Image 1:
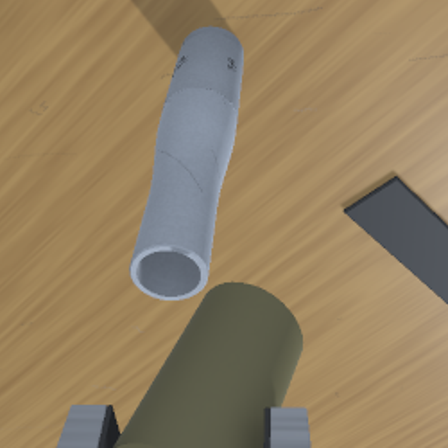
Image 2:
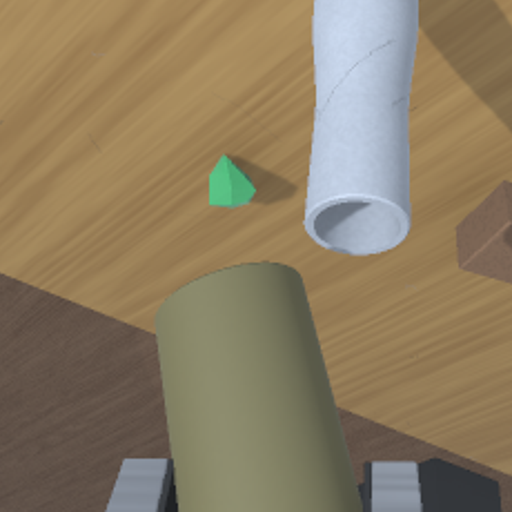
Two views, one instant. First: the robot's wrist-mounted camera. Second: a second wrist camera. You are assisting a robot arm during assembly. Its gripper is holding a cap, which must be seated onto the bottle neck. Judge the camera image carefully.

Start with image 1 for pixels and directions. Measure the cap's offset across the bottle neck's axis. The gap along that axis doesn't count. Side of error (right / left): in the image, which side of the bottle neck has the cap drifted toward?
Right
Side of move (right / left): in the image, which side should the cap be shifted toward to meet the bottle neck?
Left
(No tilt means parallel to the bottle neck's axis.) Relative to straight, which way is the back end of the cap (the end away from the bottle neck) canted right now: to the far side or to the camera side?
Camera side
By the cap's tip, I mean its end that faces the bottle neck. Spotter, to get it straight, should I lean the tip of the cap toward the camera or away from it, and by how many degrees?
Toward the camera, 4°
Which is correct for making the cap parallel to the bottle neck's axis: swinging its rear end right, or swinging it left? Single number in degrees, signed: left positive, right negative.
-20
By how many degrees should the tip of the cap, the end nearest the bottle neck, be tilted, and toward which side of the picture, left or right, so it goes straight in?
20° to the left
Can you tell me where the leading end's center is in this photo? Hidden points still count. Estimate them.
(251, 326)
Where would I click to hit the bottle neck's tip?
(168, 274)
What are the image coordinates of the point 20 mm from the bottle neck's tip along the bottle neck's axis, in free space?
(146, 385)
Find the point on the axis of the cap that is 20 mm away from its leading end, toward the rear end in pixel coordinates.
(195, 441)
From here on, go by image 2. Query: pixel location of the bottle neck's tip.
(357, 227)
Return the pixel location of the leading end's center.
(230, 299)
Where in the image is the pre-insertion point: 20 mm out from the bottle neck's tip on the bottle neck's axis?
(350, 386)
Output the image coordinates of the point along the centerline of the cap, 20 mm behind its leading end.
(266, 483)
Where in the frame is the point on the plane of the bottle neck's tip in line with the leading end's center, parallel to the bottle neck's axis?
(242, 225)
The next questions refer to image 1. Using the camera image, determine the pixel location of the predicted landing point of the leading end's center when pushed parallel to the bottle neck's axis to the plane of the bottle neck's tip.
(253, 275)
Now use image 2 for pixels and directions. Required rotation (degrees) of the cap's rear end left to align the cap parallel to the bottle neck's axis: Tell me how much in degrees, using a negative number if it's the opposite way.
20
